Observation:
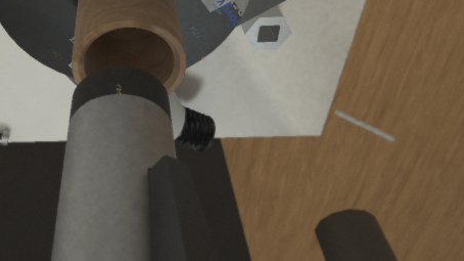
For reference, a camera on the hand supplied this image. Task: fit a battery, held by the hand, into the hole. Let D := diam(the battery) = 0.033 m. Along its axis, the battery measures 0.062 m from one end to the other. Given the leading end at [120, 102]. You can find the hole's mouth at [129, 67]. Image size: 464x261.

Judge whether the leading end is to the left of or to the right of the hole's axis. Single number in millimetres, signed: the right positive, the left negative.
-4

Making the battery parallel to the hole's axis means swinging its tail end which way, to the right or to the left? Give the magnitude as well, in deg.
1.2° right

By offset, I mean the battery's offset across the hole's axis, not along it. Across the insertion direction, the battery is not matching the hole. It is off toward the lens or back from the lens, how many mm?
Toward the lens, 2 mm.

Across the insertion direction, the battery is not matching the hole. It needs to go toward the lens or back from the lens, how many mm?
Back from the lens, 2 mm.

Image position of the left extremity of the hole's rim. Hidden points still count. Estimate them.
[83, 69]

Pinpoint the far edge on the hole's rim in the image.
[130, 100]

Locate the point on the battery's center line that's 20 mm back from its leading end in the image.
[120, 151]

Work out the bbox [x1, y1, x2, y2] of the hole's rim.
[83, 30, 174, 100]

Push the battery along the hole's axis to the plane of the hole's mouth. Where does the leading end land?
[119, 63]
